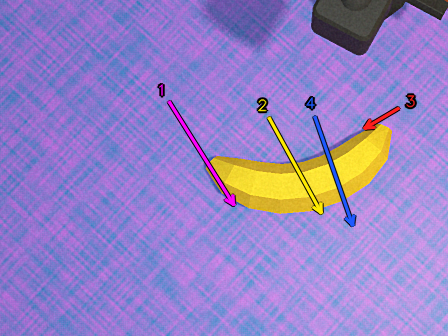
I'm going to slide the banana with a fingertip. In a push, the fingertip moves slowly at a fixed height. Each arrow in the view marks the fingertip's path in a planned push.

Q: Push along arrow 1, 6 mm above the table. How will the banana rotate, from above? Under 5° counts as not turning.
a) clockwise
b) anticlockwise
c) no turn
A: b
